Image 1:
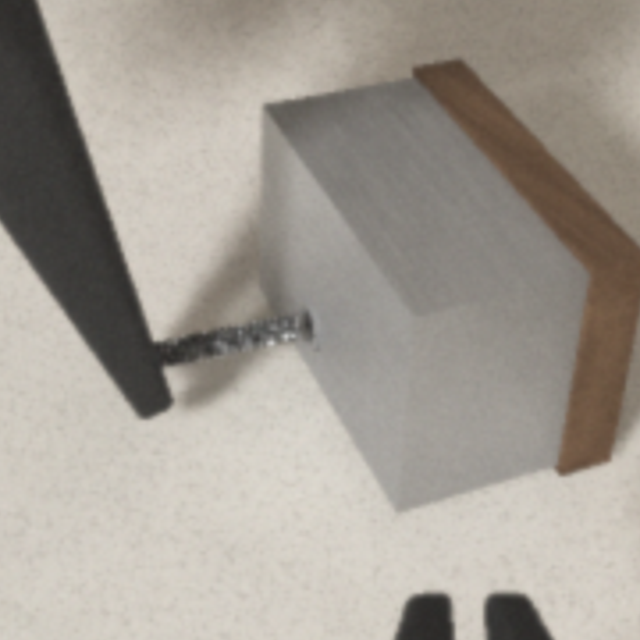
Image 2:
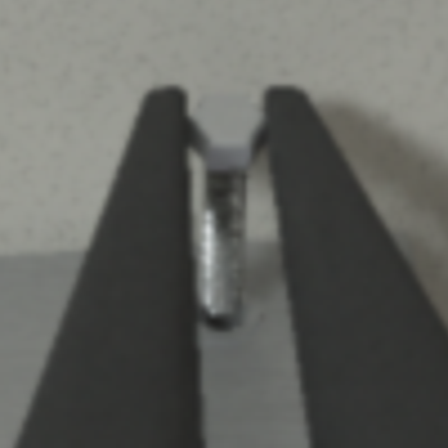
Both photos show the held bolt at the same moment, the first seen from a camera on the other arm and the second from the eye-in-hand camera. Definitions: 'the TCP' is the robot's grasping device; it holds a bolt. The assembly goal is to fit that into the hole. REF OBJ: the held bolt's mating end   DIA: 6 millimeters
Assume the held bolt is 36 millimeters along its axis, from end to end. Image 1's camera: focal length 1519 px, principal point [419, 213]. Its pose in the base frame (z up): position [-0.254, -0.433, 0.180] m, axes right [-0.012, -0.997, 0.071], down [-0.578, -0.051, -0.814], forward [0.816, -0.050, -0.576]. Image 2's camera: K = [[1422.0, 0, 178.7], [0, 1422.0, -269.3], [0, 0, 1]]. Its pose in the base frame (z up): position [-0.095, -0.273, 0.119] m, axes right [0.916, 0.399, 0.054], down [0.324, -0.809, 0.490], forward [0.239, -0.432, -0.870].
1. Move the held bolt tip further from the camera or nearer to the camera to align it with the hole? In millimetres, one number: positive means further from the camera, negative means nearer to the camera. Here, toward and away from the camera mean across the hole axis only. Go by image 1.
0.1
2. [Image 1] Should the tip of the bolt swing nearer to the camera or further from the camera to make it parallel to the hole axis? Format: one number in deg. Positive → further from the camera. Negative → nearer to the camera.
0
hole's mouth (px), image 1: [306, 324]
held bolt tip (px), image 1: [295, 326]
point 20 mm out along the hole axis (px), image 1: [212, 347]
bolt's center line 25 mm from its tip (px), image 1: [175, 351]
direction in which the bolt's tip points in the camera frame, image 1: [0.91, -0.17, 0.38]
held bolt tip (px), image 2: [222, 296]
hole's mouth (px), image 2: [222, 307]
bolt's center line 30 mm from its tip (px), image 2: [226, 148]
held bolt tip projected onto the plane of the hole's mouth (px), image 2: [222, 308]
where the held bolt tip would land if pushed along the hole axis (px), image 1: [306, 324]
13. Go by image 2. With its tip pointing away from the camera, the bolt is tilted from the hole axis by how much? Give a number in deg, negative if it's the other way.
1
